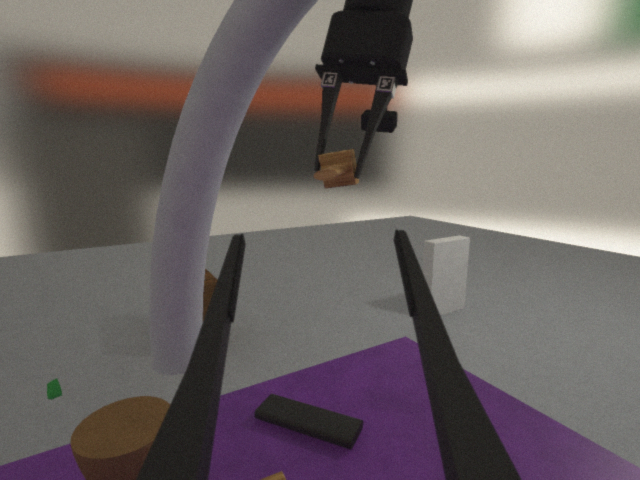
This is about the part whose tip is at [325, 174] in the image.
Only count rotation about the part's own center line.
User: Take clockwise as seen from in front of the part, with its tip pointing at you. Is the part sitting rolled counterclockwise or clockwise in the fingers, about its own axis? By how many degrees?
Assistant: 16° counterclockwise
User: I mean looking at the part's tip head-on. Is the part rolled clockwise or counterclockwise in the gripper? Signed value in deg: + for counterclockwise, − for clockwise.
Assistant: 16
